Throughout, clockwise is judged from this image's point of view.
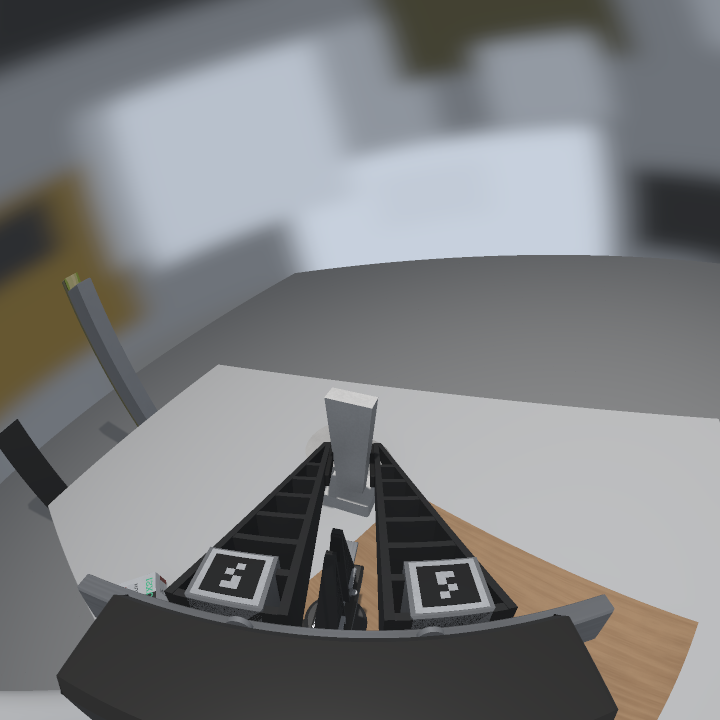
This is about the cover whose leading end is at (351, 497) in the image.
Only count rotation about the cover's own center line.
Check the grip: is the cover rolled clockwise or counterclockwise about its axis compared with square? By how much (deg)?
Clockwise, 19°

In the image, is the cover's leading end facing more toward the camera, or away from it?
Away
